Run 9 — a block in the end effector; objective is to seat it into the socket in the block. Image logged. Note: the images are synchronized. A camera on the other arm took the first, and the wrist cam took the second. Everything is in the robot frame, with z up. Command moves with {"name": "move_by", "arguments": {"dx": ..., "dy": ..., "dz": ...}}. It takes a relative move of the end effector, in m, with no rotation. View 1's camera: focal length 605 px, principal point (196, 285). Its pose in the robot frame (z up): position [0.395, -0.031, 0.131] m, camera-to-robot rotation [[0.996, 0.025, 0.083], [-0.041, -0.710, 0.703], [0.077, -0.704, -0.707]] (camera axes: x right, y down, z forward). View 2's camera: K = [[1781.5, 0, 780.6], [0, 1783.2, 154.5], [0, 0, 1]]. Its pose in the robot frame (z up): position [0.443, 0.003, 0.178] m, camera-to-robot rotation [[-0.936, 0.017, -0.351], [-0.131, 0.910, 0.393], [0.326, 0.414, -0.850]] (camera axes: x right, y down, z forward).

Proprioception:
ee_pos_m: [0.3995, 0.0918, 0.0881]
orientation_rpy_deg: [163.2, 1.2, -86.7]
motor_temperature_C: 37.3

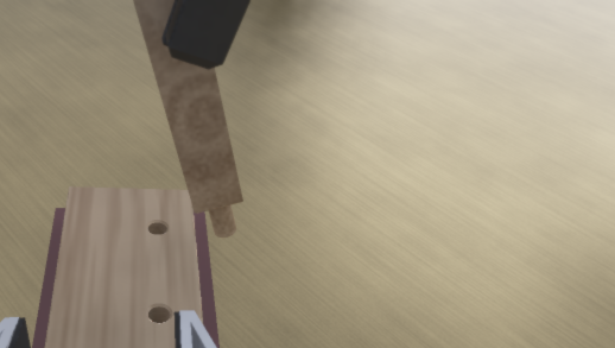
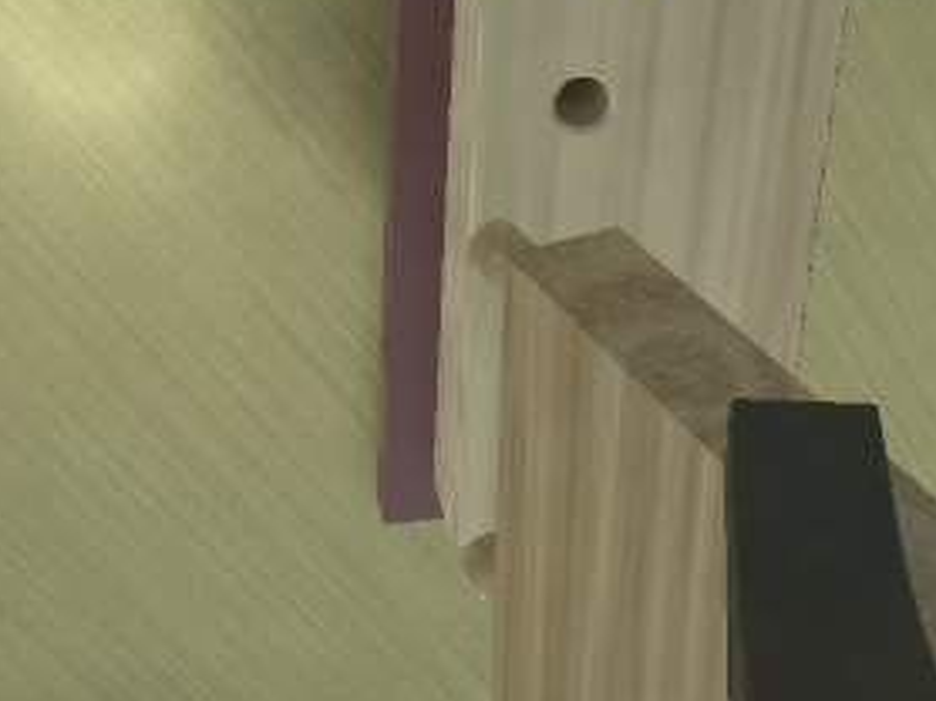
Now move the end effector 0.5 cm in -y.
{"name": "move_by", "arguments": {"dx": 0.0000, "dy": -0.0050, "dz": 0.0000}}
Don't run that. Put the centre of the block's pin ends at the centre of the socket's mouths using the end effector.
{"name": "move_by", "arguments": {"dx": -0.0135, "dy": -0.0018, "dz": -0.0247}}
